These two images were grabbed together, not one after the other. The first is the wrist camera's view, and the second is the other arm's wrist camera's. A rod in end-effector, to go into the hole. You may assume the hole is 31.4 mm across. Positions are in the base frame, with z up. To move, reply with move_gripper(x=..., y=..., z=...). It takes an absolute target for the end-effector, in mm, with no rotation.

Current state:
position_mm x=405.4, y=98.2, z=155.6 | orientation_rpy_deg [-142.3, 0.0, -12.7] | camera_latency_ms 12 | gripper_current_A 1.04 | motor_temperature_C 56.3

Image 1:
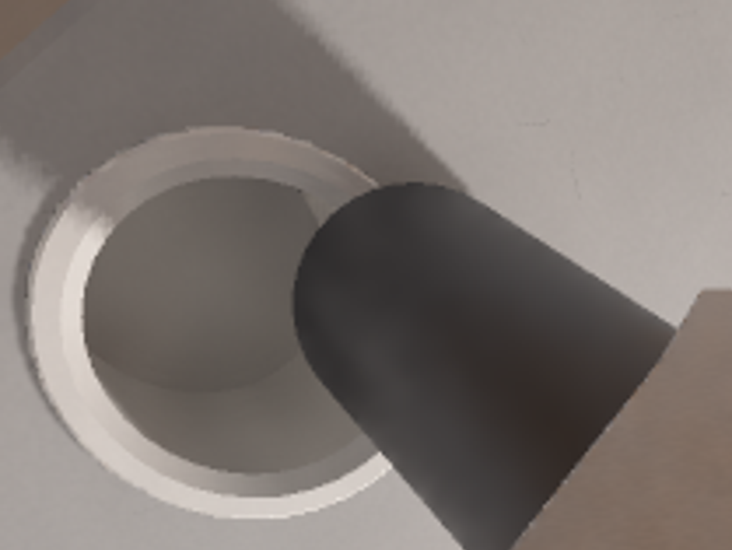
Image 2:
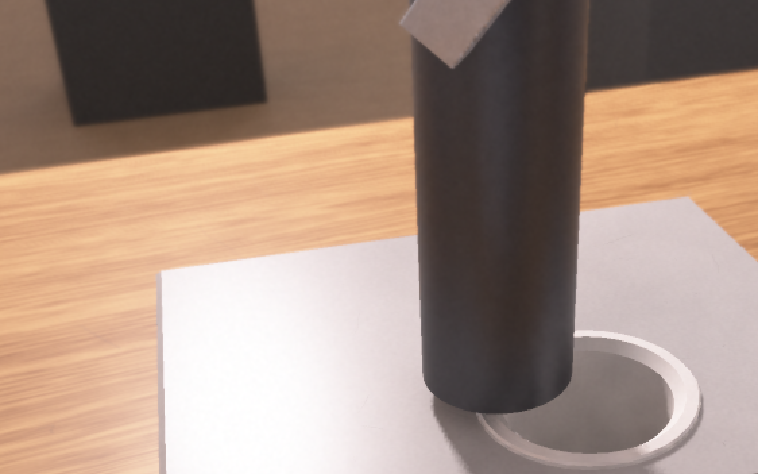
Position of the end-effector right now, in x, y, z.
x=405.4, y=98.2, z=155.6
